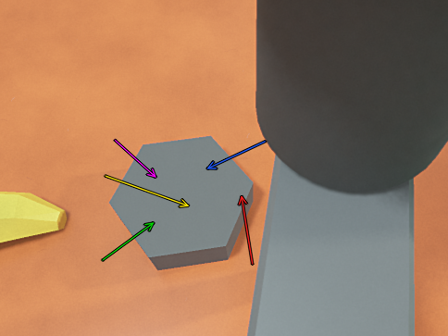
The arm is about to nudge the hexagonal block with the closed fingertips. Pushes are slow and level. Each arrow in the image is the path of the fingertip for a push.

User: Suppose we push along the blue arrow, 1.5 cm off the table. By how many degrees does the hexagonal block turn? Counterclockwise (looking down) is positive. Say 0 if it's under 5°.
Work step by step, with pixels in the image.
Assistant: The push goes from (265, 141) to (208, 168).
In the image, it goes mostly left.
The center of mass is at (184, 201).
The push's line passes above the center of mass.
Pushing left, above the center of mass, turns it counterclockwise.
Answer: 8
